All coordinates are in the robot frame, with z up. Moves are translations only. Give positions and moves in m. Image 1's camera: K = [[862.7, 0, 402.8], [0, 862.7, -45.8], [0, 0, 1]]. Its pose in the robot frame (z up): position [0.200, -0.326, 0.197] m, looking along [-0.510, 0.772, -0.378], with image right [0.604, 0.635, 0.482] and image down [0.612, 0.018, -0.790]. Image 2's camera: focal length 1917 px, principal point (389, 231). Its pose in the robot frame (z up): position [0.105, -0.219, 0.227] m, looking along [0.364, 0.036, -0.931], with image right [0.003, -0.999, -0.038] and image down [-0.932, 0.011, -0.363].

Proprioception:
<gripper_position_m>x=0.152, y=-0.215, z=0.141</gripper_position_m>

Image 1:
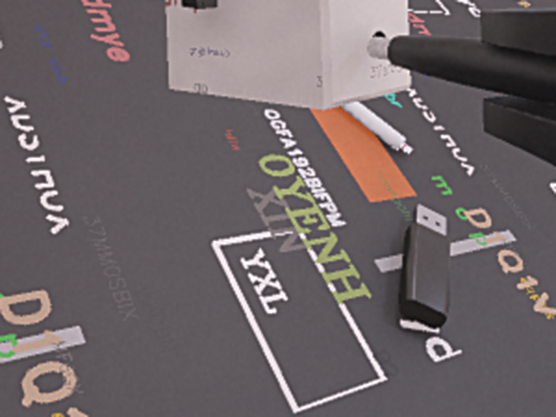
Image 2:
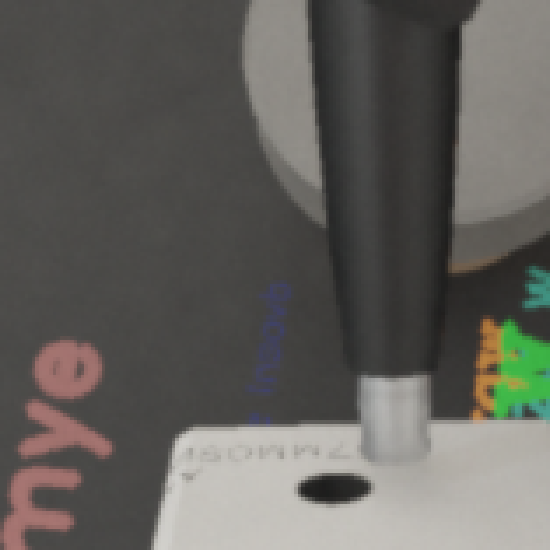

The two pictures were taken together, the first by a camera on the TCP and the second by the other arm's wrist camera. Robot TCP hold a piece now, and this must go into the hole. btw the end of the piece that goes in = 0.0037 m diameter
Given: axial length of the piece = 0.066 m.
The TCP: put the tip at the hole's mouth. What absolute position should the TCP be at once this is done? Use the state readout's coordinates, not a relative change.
x=0.150, y=-0.212, z=0.140
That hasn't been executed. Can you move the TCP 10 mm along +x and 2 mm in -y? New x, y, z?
x=0.162, y=-0.217, z=0.141
